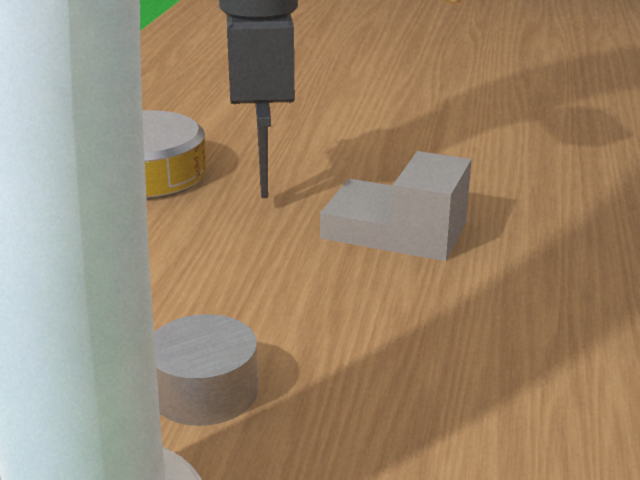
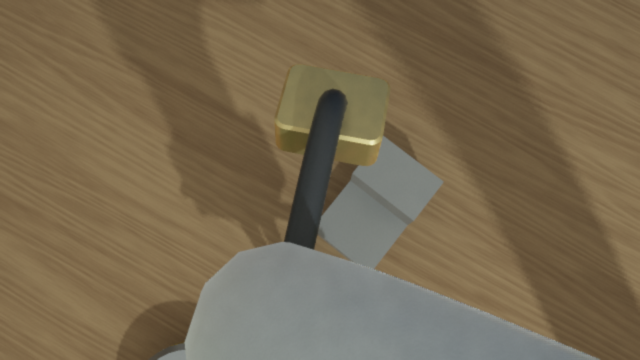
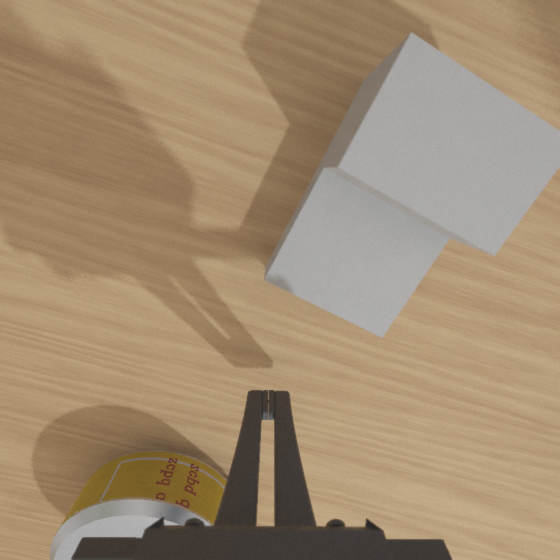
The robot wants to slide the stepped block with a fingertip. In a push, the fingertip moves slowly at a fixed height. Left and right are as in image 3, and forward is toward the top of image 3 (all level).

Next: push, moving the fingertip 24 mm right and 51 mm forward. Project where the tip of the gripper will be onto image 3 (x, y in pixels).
[325, 286]

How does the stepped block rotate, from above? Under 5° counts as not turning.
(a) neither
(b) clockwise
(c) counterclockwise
a

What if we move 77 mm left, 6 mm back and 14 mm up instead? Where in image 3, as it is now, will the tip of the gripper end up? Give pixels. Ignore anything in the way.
[81, 428]
